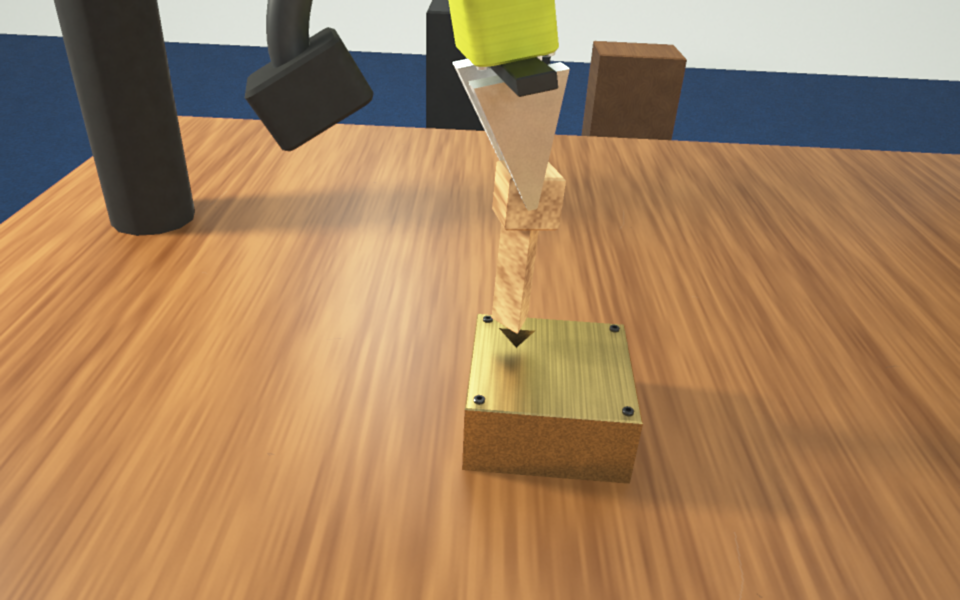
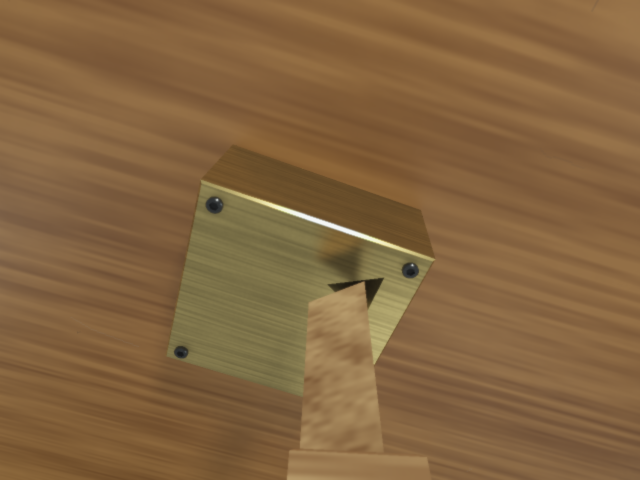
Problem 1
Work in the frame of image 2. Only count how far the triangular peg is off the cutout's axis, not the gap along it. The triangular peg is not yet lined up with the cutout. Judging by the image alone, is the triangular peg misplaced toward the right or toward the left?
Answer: Toward the left

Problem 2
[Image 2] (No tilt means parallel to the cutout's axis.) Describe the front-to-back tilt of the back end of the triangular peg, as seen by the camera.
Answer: Leaning away from the camera

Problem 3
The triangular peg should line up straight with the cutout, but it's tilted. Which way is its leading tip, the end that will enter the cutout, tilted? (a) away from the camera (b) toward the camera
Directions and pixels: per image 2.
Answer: b

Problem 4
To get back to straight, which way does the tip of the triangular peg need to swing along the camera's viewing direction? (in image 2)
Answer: Away from the camera

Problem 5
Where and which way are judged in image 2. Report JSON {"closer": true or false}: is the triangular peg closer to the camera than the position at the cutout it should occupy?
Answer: {"closer": true}

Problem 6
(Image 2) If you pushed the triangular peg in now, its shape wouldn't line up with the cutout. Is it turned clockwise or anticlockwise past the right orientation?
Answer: It's turned anticlockwise past it.

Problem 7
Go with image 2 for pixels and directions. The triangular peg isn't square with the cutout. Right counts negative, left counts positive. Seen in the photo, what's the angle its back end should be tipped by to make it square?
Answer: 4°
